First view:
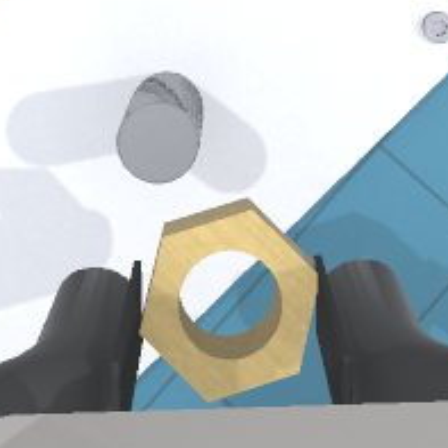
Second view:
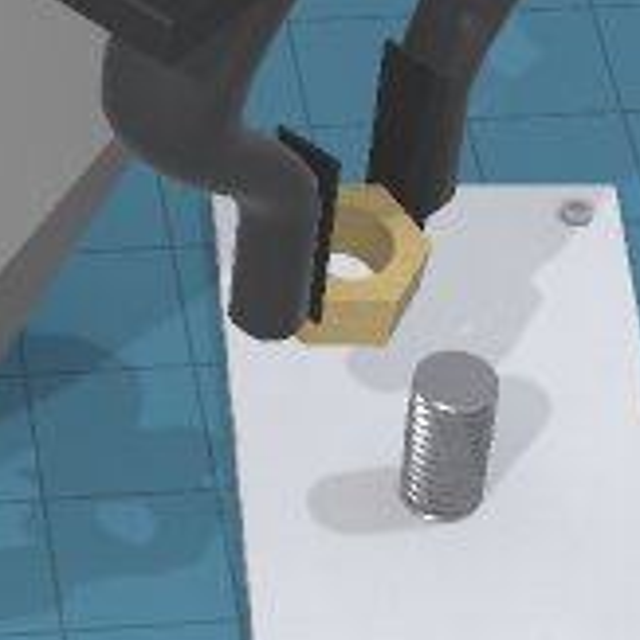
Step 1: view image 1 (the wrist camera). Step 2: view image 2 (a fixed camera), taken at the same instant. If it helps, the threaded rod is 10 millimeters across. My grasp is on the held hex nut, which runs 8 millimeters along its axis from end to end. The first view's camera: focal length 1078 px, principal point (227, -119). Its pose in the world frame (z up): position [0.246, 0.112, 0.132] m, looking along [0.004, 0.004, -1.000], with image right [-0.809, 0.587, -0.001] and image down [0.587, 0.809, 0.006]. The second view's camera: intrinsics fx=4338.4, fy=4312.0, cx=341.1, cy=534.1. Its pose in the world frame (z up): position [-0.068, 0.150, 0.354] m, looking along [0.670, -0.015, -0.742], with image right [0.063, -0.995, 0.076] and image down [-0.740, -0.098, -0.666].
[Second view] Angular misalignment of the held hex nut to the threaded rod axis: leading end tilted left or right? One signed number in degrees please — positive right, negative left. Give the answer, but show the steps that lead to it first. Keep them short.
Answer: Leading end at (336, 289)
10 mm back along its center line: (350, 233)
If it were straight, that would be at (343, 224)
The difference has a component of 9.0 px right
At about 9.24 px/mm, that's 9.0 / 9.24 = 1.0 mm
Its back end leans asin(1.0 / 10) = 6° that way, so its leading end points left
=> -6
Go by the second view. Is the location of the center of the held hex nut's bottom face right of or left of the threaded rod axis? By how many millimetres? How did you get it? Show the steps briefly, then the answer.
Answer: Leading end at (336, 289), threaded rod at (456, 379)
Gap along the axis ≈ 11.8 mm
Pushed straight on, it lands at (328, 363)
Its miss has a component of 129.2 px left
Scale that way ≈ 8.93 px/mm
Offset = 129.2 / 8.93 = 14.5 mm
=> left, 14.5 mm
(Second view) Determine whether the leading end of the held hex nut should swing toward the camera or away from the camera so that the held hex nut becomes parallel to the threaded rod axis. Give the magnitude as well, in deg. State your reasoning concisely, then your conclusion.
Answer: Leading end at (336, 289)
10 mm back along its center line: (350, 233)
If it were straight, that would be at (343, 224)
The difference has a component of 7.3 px toward the camera
At about 6.39 px/mm, that's 7.3 / 6.39 = 1.1 mm
Its back end leans asin(1.1 / 10) = 6° that way, so its leading end points away from the camera
=> toward, 6 degrees
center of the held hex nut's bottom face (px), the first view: (227, 284)
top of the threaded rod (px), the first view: (157, 143)
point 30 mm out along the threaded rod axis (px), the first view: (135, 227)
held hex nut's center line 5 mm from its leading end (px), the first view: (228, 296)
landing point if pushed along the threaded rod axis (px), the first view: (227, 246)
